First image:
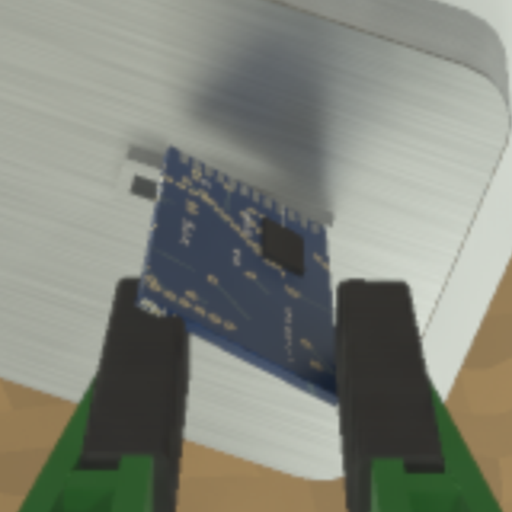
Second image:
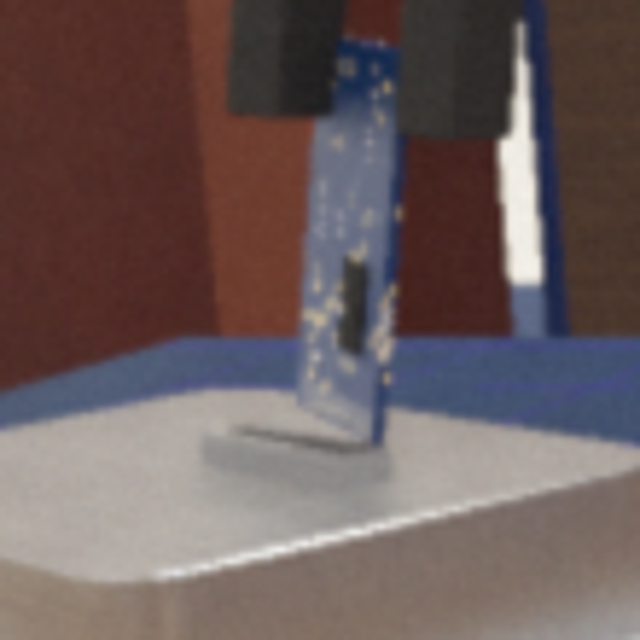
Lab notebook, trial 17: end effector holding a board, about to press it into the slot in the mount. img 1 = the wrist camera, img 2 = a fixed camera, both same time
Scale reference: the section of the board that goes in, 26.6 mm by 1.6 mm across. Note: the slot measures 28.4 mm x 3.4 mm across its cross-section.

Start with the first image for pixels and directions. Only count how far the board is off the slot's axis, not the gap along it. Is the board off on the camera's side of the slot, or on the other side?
the camera's side

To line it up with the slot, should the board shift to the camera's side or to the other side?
the other side

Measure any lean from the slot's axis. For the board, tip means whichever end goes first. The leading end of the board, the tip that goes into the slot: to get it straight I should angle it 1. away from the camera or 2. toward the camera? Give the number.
2

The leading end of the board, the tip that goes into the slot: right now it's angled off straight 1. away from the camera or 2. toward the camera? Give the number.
1

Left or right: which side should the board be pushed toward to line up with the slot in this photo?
left

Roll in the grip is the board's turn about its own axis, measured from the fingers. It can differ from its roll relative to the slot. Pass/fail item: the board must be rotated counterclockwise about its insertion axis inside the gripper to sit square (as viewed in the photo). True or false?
True

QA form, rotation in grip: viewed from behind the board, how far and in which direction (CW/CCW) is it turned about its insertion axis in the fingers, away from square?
29.5° CW

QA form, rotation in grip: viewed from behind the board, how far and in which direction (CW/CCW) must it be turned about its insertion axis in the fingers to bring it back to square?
29.5° CCW

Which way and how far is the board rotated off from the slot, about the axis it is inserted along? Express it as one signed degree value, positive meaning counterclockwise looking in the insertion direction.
-12.5°

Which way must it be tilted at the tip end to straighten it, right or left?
right

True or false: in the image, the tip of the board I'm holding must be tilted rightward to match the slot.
True
